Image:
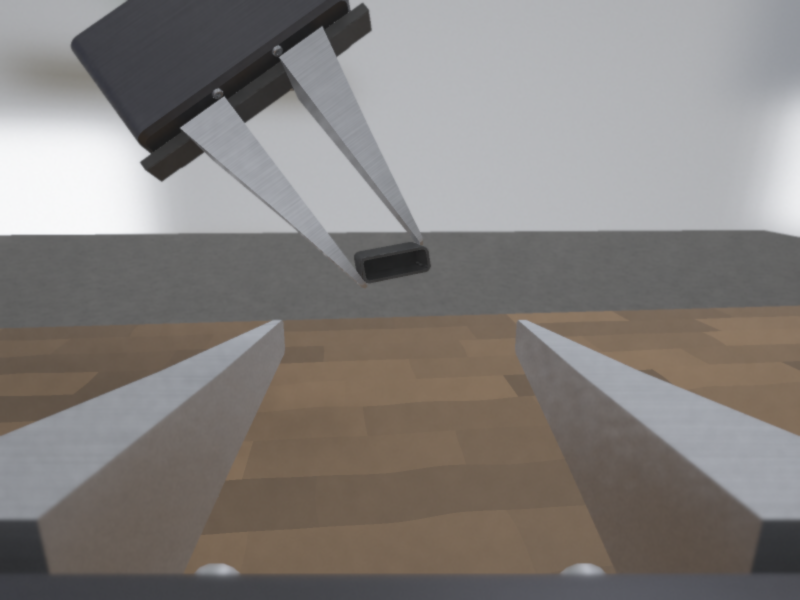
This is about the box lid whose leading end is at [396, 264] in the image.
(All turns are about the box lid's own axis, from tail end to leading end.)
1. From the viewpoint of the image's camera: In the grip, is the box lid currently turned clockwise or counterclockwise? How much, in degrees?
26° clockwise
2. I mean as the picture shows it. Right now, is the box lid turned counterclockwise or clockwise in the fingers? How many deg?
26° clockwise
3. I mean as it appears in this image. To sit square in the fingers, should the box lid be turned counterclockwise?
yes
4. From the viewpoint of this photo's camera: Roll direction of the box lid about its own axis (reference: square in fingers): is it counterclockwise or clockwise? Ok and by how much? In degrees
26° clockwise
